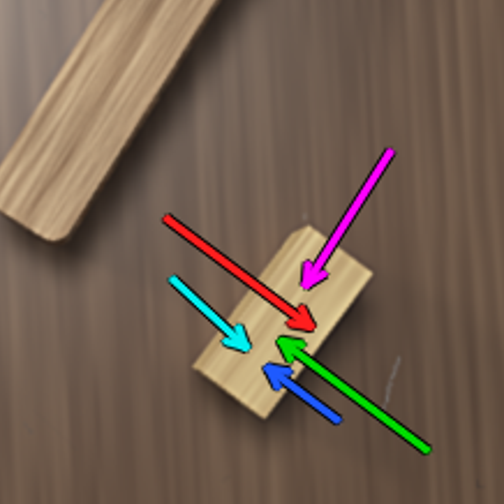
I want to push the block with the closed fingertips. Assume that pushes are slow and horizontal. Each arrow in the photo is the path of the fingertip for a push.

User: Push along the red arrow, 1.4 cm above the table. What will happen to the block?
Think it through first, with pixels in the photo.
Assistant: The push goes from [167, 218] to [310, 326].
In the photo, it goes mostly right.
The center of mass is at [279, 322].
The push's line passes above the center of mass.
Pushing right, above the center of mass, turns it clockwise.
Answer: It slides, and turns clockwise by about 45° (seen from above).
